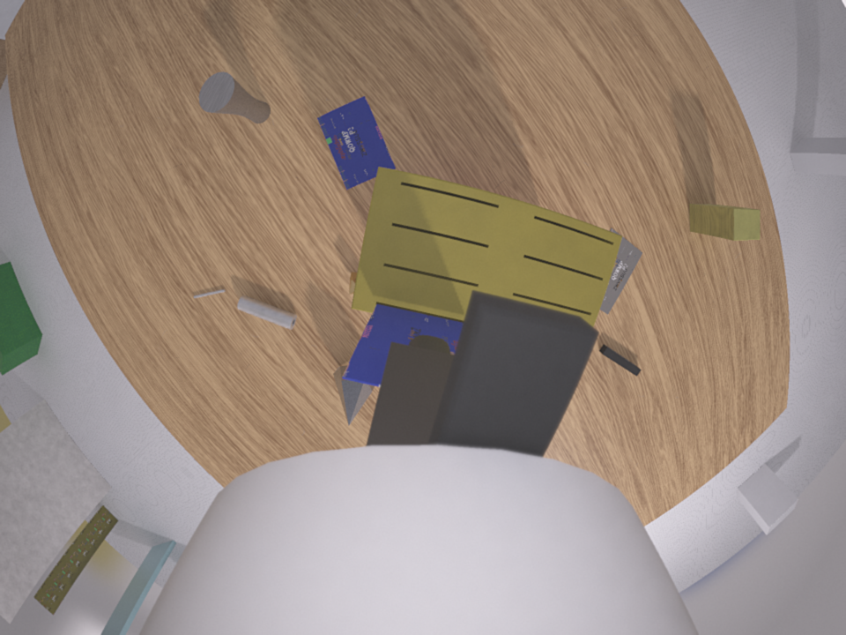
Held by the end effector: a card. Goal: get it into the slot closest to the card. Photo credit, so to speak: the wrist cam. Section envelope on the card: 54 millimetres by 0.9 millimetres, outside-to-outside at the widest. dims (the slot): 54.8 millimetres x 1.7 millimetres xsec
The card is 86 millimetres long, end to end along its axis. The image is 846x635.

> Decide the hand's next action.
It's lined up and straight, so guide it straight in.
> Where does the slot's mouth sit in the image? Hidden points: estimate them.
(422, 313)
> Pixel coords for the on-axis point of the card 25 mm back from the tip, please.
(422, 330)
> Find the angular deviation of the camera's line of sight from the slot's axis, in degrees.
18°
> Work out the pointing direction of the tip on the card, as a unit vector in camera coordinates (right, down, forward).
[0.01, -0.32, 0.95]
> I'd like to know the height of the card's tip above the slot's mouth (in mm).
2.7 mm
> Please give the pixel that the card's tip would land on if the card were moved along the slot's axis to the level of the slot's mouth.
(422, 313)
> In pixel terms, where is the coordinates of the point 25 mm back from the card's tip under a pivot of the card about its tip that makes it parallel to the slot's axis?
(422, 330)
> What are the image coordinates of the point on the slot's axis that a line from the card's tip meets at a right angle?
(422, 314)
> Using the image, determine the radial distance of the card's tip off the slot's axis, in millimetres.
0.3 mm
